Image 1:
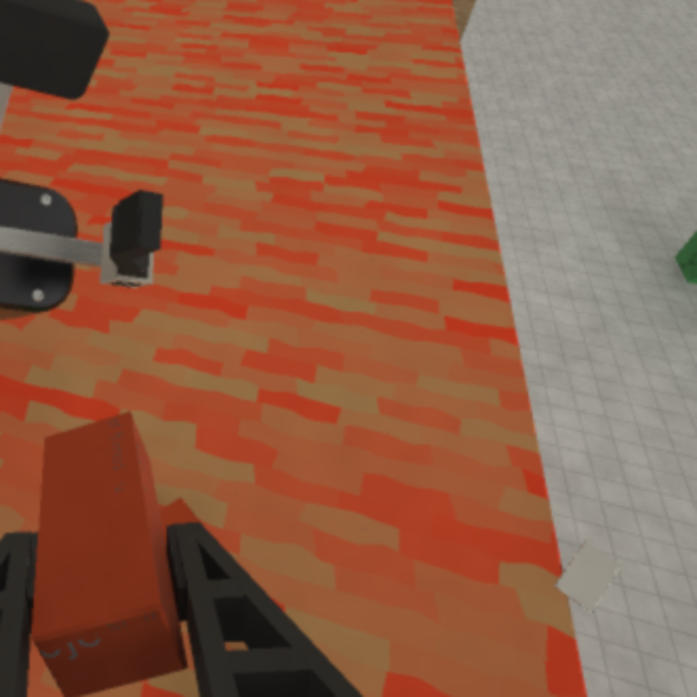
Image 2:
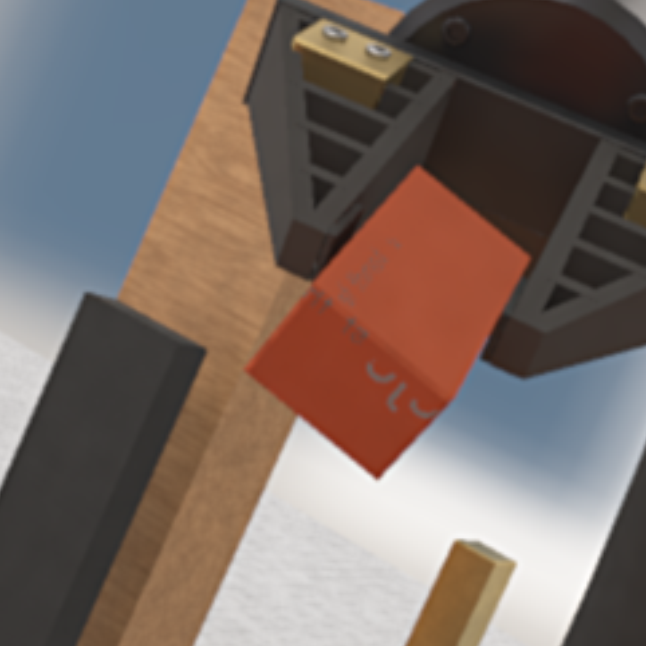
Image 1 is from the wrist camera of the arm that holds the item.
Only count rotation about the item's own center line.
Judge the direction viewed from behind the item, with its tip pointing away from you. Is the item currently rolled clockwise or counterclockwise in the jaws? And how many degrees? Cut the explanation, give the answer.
counterclockwise, 16 degrees

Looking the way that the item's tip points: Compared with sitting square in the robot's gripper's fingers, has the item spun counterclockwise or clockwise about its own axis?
counterclockwise
